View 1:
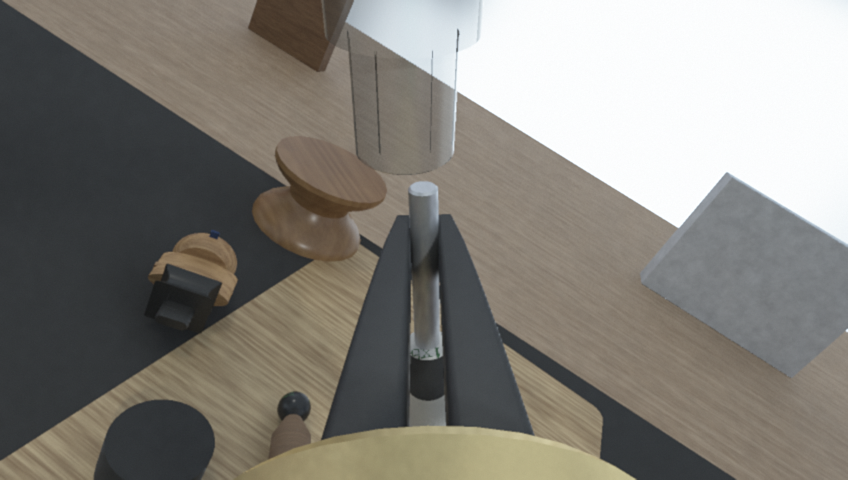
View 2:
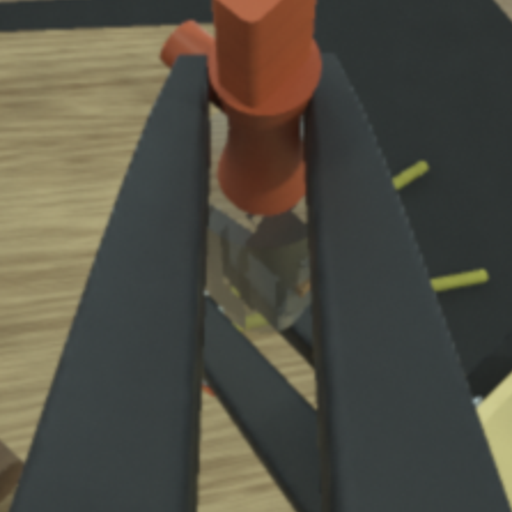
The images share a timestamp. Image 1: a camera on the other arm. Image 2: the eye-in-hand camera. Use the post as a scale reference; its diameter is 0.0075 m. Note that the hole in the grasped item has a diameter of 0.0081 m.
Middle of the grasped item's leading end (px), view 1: (404, 150)
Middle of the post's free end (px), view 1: (423, 186)
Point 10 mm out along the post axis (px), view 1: (422, 149)
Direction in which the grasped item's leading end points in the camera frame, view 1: [-0.02, 0.79, 0.62]
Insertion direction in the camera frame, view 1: [0.02, 0.84, 0.54]
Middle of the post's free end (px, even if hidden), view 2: (144, 191)
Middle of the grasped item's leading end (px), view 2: (263, 289)
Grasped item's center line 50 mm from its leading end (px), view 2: (264, 175)
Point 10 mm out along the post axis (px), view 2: (136, 170)
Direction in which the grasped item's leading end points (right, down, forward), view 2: [0.01, 0.44, 0.90]
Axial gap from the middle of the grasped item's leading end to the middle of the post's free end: 27.4 mm
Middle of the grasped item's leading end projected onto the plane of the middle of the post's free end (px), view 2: (276, 339)
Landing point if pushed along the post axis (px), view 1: (411, 288)
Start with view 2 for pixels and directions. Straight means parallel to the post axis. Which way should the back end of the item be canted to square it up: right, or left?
It should be canted left.
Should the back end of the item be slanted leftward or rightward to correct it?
It should be slanted leftward.
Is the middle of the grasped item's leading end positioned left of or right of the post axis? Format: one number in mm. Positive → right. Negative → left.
14.5
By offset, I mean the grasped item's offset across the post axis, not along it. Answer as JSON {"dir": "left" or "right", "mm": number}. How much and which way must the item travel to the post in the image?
{"dir": "left", "mm": 14.5}
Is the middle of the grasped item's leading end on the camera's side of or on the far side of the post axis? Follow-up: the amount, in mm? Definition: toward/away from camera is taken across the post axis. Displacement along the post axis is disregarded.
Camera's side, 38.5 mm
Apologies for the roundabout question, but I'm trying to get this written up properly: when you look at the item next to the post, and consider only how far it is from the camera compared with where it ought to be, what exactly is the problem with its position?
It's too close to the camera
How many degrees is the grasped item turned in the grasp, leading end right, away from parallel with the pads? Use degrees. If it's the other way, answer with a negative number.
0.0
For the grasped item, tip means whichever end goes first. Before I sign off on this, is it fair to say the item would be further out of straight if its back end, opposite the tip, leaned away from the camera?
No
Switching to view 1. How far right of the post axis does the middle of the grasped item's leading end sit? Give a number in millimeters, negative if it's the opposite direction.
-3.2
